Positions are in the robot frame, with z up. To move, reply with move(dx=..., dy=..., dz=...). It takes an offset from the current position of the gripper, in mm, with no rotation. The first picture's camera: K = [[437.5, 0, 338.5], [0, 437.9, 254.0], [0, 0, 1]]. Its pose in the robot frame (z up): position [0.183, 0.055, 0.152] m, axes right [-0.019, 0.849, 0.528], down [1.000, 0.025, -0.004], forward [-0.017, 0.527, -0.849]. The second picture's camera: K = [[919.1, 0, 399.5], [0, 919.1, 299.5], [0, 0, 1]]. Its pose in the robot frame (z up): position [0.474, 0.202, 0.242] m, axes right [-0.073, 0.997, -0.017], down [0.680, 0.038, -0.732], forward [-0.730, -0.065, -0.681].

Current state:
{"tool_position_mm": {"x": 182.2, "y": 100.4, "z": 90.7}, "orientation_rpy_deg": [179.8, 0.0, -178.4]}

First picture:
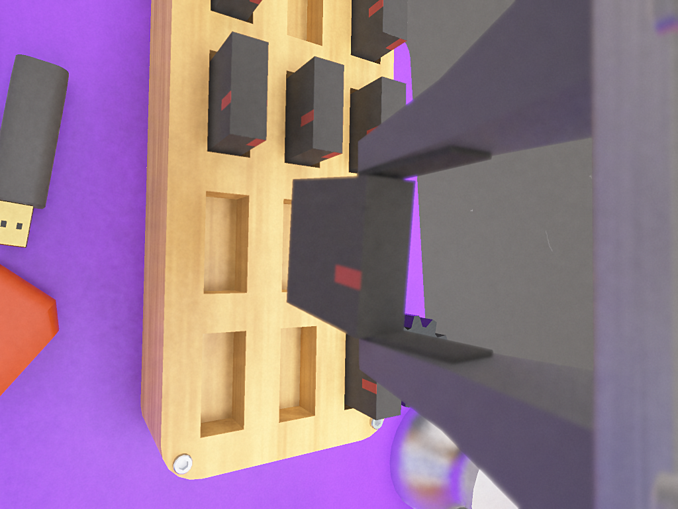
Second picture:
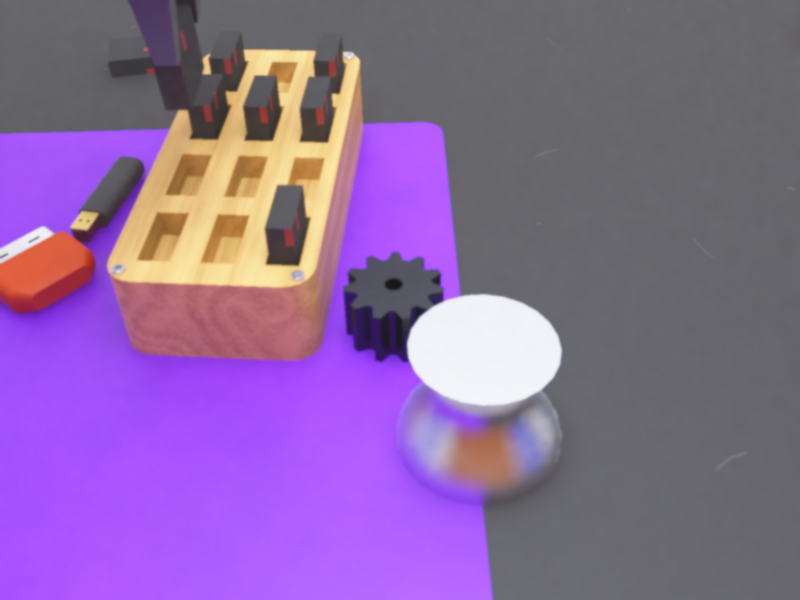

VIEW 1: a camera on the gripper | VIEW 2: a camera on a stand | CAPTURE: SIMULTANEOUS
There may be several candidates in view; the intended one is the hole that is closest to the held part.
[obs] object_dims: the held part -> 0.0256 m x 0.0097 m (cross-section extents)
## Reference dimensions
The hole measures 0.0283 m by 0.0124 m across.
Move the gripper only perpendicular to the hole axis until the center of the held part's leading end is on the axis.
move(dx=-0.5, dy=-5.6, dz=0.0)
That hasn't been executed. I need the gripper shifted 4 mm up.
move(dx=0.0, dy=0.0, dz=4.0)
